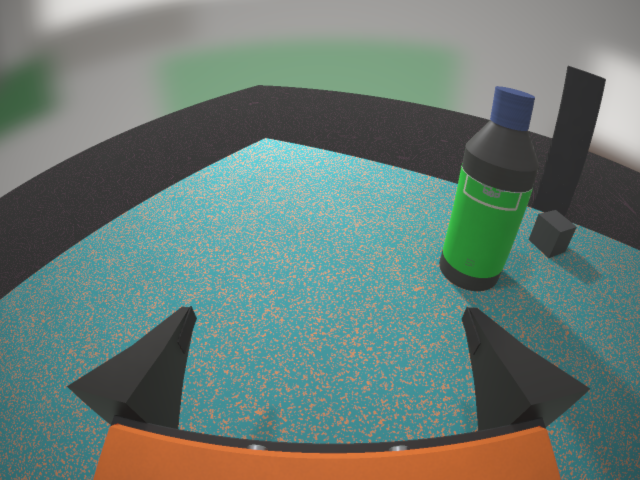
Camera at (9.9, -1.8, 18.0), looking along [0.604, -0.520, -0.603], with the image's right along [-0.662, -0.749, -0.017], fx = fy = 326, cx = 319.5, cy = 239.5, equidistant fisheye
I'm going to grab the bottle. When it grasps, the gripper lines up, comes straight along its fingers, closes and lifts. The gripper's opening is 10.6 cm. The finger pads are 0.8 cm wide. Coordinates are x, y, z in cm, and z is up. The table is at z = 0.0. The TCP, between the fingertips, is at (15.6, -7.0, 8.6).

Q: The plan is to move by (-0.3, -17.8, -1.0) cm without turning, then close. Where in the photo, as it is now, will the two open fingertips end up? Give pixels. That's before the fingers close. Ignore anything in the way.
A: (442, 190) and (557, 196)

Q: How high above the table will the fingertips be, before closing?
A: 7.6 cm

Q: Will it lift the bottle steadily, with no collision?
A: Yes
